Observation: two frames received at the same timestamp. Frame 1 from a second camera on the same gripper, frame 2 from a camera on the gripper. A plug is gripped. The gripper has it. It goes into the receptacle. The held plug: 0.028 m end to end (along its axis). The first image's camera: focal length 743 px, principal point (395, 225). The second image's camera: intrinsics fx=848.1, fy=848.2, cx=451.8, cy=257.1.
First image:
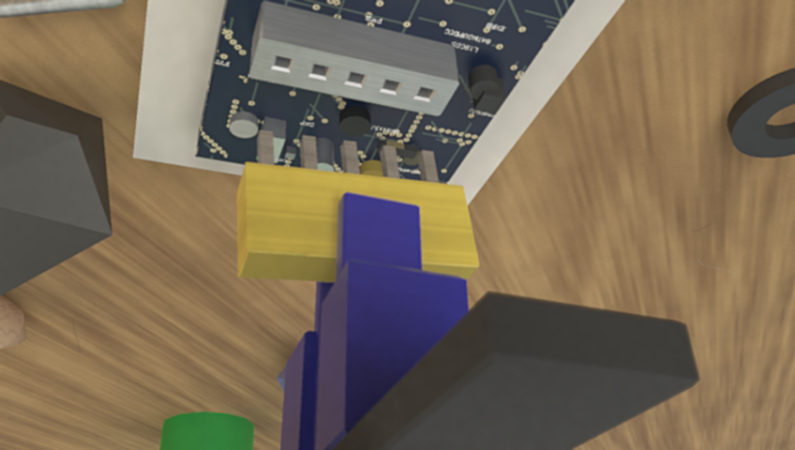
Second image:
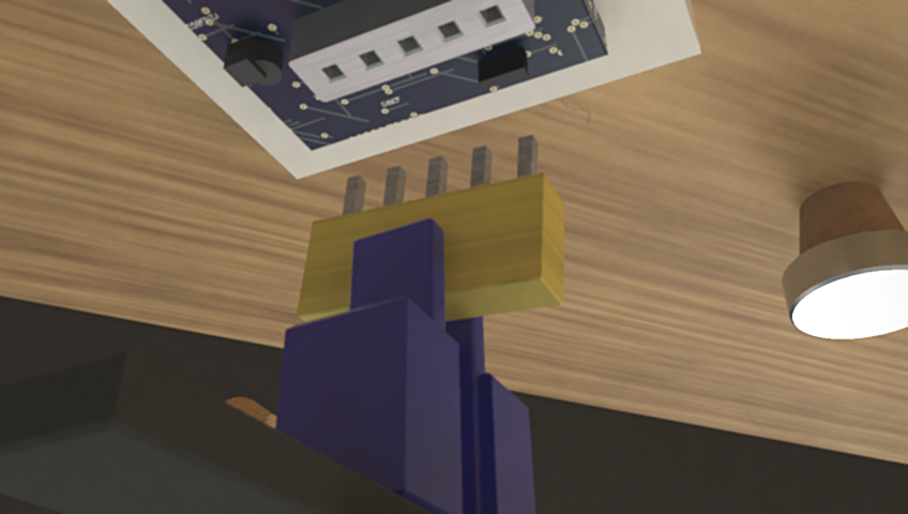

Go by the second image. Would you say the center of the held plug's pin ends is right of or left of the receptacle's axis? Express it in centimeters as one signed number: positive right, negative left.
0.59
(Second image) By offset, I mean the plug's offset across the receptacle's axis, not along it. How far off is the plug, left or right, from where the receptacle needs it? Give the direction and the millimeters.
5.9 mm right
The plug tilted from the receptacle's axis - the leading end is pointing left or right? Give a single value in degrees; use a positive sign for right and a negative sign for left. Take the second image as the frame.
3
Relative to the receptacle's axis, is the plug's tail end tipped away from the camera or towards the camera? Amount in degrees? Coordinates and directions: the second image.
3 deg away
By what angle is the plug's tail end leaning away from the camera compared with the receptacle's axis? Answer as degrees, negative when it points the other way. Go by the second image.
3
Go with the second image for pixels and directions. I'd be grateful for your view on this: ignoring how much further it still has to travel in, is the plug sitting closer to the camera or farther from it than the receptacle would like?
farther
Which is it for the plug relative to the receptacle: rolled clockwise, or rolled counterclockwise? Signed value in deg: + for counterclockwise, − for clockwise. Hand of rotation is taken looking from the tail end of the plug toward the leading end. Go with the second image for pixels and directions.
0
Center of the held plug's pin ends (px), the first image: (348, 145)
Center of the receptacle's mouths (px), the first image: (356, 79)
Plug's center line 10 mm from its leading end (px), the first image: (353, 188)
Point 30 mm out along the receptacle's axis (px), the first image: (358, 194)
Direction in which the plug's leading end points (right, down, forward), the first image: [-0.12, -0.85, 0.52]
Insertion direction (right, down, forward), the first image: [-0.04, -0.85, 0.53]
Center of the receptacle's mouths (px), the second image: (408, 46)
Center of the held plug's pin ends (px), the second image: (438, 161)
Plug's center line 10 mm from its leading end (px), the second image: (433, 211)
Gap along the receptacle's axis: 2.29 cm
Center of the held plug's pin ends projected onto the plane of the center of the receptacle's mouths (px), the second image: (440, 60)
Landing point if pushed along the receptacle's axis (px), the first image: (347, 58)
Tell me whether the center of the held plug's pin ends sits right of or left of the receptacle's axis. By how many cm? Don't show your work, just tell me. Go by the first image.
0.18 cm left
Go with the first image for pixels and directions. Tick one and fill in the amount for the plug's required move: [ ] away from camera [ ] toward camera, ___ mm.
Away from camera, 6.4 mm
